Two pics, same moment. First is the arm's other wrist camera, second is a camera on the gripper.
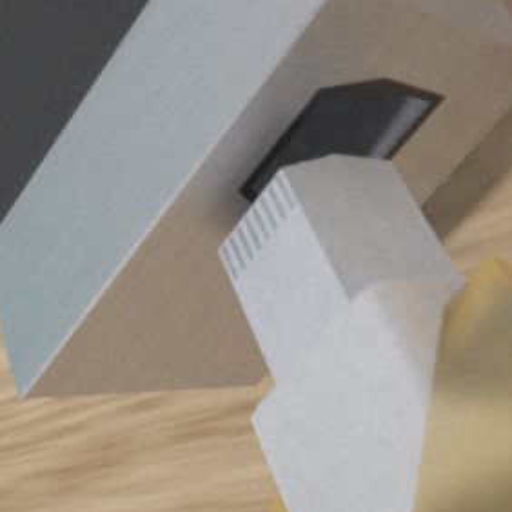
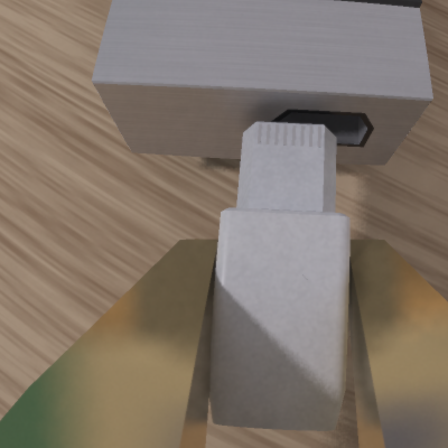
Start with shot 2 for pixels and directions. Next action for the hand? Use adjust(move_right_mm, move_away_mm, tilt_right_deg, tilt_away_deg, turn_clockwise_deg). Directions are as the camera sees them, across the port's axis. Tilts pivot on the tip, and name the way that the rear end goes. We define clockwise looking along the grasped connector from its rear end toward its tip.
adjust(5.4, 2.3, 2, -1, 4)
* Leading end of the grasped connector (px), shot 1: (297, 211)
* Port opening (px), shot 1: (335, 153)
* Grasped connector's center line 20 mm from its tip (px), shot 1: (394, 401)
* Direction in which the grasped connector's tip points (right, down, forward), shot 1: [-0.45, -0.71, 0.54]
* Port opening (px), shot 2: (321, 129)
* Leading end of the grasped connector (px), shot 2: (289, 136)
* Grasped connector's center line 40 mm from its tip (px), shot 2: (276, 378)
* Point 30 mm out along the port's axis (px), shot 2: (321, 301)
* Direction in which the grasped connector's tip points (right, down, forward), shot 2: [0.05, -0.90, 0.43]
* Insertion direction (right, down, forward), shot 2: [0.03, -0.89, 0.45]
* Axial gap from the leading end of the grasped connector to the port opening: 2.4 mm
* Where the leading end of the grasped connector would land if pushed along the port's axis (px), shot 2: (289, 123)
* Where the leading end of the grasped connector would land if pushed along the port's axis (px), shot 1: (287, 192)
